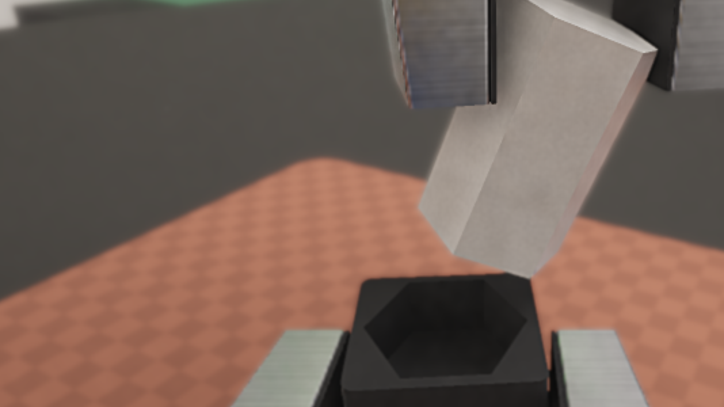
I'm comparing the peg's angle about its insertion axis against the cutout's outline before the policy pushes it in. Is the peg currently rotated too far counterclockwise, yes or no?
No.
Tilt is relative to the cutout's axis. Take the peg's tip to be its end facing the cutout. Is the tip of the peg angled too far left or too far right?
Too far left
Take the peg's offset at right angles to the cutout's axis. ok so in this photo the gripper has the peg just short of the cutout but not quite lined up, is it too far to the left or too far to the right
too far to the right
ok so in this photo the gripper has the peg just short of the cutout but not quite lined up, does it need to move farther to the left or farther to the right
farther to the left
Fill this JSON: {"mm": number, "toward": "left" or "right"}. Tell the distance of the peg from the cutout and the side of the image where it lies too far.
{"mm": 6.6, "toward": "right"}
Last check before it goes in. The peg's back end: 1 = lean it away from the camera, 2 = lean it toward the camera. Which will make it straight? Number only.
2
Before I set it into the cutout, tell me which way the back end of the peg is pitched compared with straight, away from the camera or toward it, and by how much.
Away from the camera by 1.6°
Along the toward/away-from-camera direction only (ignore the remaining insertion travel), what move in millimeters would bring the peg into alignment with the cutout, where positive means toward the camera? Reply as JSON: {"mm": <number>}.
{"mm": 7.0}
